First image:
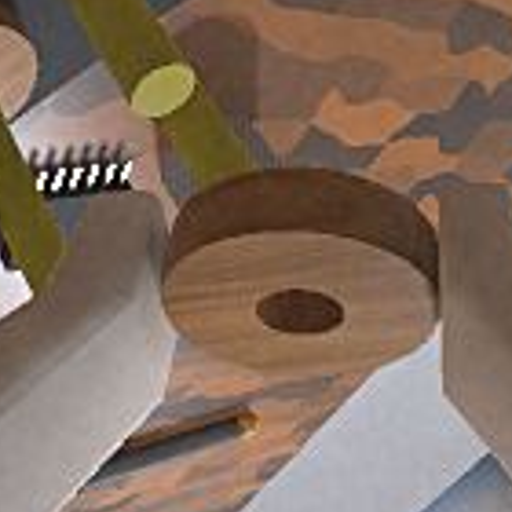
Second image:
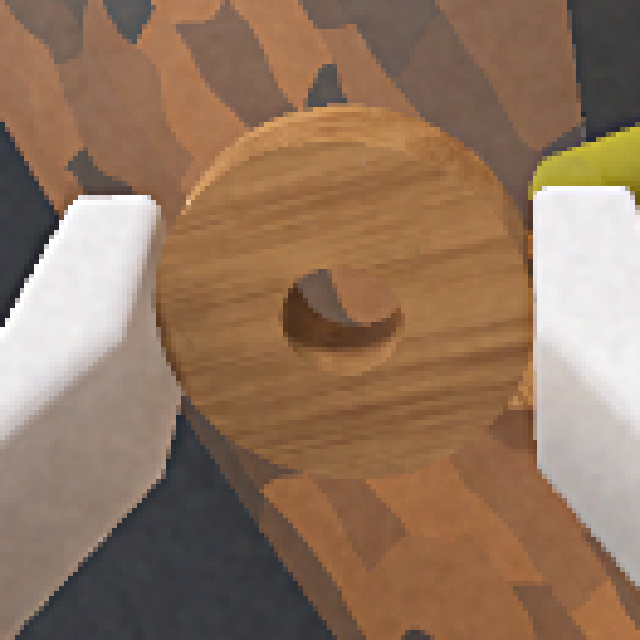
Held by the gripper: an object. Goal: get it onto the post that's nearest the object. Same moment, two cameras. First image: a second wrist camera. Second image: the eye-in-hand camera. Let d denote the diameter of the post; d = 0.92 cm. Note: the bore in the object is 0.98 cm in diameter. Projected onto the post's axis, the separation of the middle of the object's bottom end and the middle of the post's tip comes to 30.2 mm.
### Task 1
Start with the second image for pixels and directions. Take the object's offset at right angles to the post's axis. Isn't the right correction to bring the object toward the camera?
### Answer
Yes

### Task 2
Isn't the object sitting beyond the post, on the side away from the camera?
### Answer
Yes

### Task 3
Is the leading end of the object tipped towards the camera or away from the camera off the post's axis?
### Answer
away

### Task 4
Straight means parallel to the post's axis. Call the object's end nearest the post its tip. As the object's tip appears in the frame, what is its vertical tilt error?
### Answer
Tip tilted up

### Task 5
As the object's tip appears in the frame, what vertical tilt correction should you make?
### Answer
Tip tilted down
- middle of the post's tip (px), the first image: x=163, y=91
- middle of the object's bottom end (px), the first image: x=304, y=250
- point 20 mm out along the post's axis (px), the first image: x=235, y=203
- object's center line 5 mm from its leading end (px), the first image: x=301, y=287
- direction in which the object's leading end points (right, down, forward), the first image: [-0.02, -0.83, 0.56]
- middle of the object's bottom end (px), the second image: x=352, y=275
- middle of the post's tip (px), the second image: x=568, y=197
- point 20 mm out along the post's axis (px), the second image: x=455, y=245
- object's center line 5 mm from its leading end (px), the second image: x=346, y=302
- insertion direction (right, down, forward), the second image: [0.53, -0.27, 0.80]
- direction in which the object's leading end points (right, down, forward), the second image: [-0.02, -0.45, 0.89]
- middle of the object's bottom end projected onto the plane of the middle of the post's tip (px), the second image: x=539, y=198
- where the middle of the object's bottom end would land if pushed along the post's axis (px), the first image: x=186, y=76

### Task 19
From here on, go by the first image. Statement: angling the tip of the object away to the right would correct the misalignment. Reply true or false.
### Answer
false

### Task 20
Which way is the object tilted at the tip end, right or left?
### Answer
Right
